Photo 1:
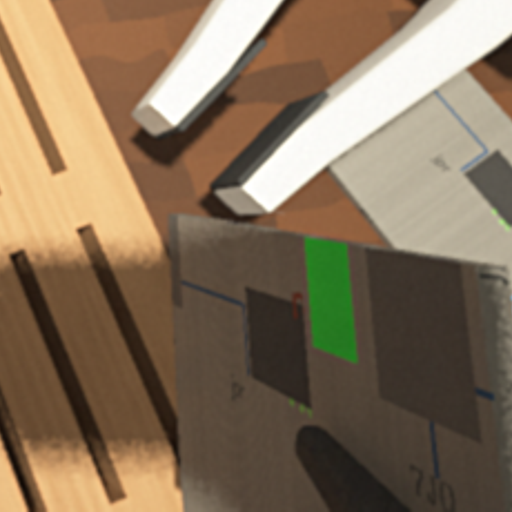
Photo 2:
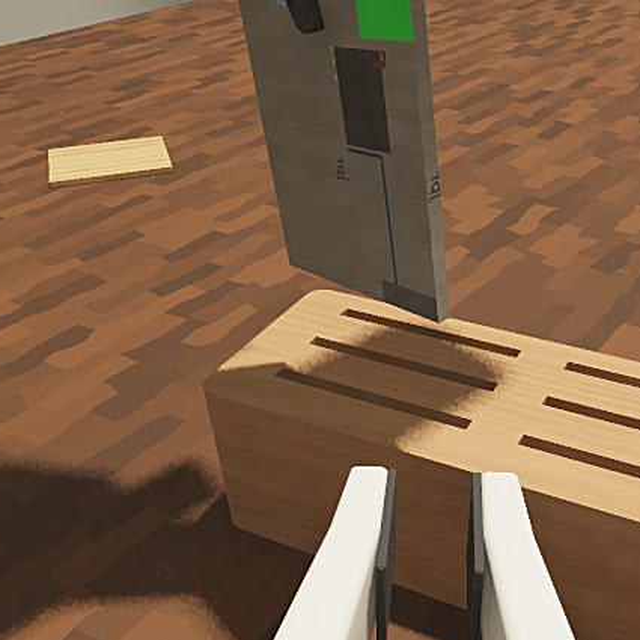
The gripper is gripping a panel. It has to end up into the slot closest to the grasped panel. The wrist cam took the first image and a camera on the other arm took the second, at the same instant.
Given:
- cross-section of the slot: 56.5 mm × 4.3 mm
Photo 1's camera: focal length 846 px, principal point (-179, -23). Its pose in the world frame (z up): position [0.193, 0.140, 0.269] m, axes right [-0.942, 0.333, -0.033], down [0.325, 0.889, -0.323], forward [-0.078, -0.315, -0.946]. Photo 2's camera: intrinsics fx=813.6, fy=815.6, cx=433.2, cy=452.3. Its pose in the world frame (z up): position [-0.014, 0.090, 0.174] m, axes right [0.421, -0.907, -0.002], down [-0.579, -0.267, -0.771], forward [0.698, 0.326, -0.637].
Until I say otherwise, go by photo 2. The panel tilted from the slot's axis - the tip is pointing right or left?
Right
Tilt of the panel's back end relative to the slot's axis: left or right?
Left
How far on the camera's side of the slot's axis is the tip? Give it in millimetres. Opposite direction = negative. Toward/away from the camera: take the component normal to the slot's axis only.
0
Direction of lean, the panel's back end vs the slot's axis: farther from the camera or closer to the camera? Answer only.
Farther
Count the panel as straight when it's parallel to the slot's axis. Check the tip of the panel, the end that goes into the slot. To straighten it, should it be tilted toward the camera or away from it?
Away from it
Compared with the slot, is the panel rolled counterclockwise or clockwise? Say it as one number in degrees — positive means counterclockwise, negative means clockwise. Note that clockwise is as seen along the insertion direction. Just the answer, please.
-22
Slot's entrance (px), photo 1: (134, 343)
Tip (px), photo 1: (183, 356)
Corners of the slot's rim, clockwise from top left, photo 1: (75, 228), (91, 222), (199, 468), (182, 475)
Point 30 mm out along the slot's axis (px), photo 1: (181, 356)
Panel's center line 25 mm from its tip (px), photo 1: (238, 389)
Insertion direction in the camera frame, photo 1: [0.03, 0.32, 0.95]
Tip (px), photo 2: (363, 289)
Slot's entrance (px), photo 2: (369, 397)
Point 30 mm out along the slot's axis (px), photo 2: (362, 294)
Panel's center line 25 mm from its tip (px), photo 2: (347, 183)
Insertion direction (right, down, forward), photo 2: [0.00, 0.77, 0.64]
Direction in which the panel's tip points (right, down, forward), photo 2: [0.08, 0.82, 0.57]
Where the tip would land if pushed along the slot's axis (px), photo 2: (369, 396)
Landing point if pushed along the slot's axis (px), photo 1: (134, 343)
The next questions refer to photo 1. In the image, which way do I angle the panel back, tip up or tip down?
Tip down
